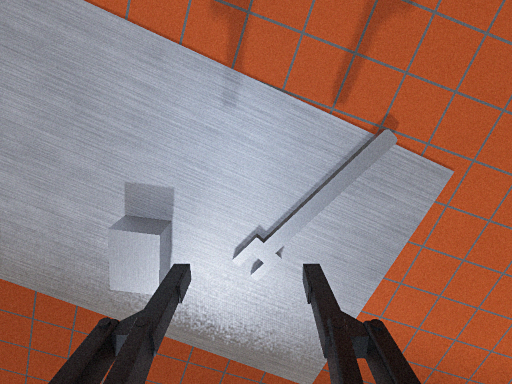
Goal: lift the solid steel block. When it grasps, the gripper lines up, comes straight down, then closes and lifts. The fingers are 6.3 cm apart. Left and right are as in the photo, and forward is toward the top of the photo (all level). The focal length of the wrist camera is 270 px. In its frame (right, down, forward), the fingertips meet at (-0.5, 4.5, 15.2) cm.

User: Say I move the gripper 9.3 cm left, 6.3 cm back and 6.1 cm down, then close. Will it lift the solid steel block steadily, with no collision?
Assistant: No.

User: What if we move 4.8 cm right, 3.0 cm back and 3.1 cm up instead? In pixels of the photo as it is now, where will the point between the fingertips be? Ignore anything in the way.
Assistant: (342, 362)

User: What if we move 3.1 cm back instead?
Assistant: (247, 317)

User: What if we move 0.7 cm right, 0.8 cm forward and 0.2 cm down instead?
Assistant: (258, 258)

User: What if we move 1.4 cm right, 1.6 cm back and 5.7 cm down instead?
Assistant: (268, 247)

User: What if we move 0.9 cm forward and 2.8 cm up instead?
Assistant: (242, 291)

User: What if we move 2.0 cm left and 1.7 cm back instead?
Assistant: (212, 295)

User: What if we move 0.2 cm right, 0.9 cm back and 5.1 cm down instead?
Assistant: (253, 243)

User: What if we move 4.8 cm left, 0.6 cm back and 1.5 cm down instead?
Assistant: (171, 265)
